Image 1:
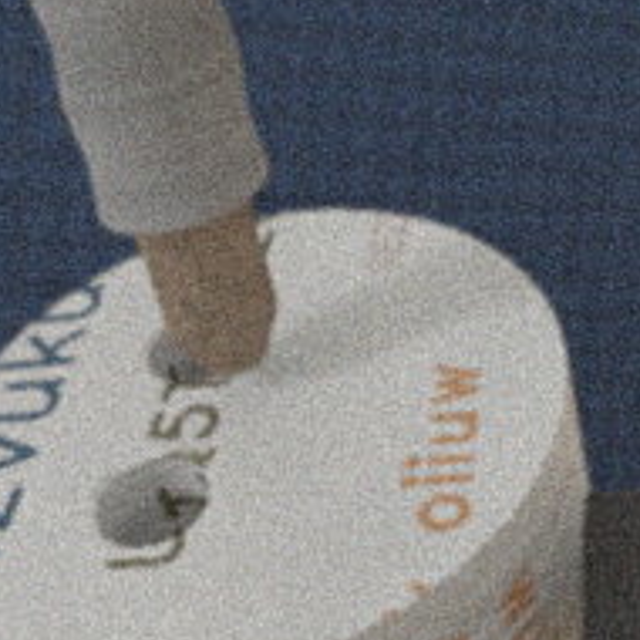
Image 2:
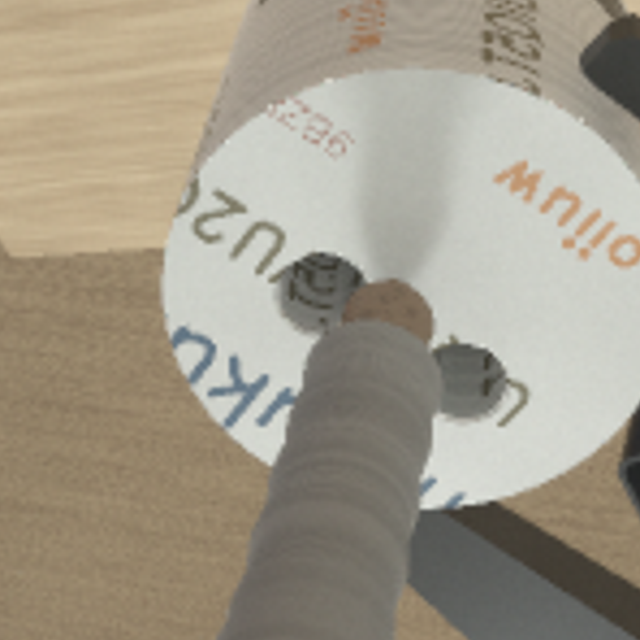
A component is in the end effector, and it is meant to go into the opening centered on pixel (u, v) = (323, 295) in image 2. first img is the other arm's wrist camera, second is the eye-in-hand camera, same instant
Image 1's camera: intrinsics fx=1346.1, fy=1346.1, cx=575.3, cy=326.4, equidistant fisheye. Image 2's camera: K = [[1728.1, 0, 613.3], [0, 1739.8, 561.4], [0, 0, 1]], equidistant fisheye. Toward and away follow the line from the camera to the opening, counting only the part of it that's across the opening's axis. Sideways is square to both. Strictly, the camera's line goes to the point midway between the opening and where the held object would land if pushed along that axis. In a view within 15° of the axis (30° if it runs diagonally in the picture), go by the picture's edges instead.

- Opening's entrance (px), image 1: (200, 342)
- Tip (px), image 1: (236, 357)
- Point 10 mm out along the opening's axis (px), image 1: (166, 253)
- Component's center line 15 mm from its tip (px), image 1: (187, 202)
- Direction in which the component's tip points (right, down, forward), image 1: [0.12, 0.82, 0.56]
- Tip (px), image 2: (393, 301)
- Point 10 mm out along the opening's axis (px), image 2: (314, 346)
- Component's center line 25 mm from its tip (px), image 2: (360, 430)
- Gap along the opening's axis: 2.6 mm
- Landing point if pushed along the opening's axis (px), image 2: (394, 288)
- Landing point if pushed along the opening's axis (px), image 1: (244, 380)
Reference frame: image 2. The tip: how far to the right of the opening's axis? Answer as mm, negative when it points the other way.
7.6
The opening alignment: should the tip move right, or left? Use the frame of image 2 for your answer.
Left
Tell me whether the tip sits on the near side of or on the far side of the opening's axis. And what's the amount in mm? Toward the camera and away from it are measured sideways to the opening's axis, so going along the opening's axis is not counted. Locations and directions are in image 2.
2.0 mm to the near side
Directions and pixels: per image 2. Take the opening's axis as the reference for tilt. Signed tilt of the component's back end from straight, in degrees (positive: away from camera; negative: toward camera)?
-2.2°
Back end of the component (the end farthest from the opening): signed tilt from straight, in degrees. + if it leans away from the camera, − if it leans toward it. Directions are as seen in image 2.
-2.2°
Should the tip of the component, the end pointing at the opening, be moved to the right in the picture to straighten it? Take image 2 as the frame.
No
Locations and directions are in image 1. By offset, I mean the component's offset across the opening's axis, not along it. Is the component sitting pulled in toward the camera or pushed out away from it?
Pulled in toward the camera, 7.4 mm.
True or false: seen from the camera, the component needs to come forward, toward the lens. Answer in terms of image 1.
False
